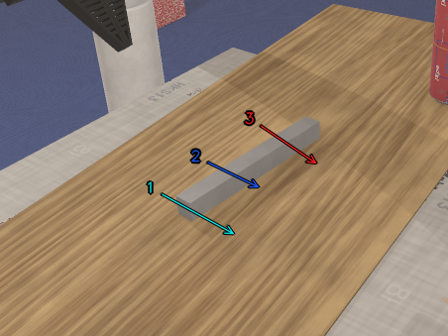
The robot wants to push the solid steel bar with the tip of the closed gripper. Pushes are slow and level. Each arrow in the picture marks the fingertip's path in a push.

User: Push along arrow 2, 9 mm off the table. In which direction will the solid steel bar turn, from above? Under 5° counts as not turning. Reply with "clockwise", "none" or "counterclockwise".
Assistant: counterclockwise
